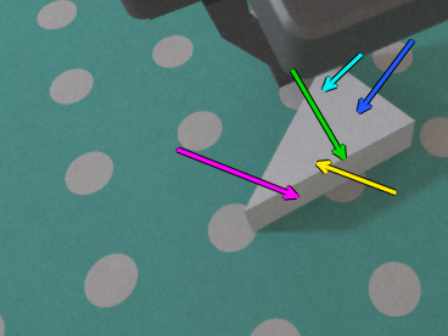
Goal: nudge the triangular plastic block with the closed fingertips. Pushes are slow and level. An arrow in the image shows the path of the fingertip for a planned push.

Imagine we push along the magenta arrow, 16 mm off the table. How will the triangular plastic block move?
It slides, and turns counterclockwise by about 30° (seen from above).
